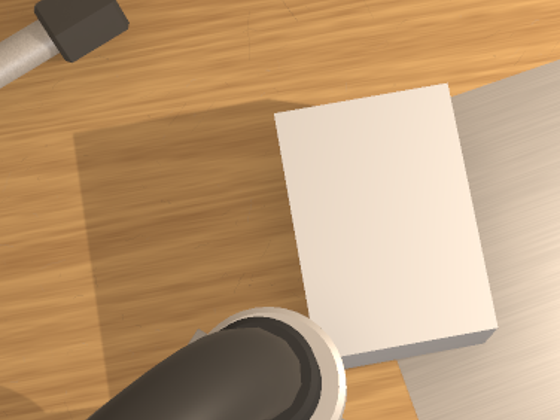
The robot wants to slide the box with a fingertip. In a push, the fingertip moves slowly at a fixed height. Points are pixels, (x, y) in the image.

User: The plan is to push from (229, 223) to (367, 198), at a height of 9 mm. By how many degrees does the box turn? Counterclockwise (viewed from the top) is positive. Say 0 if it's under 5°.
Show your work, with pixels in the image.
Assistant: In the image, it goes mostly right.
The center of mass is at (382, 232). Projected to the push's height, it's at (382, 242).
The push's line passes above the center of mass.
Pushing right, above the center of mass, turns it clockwise.
Answer: -30
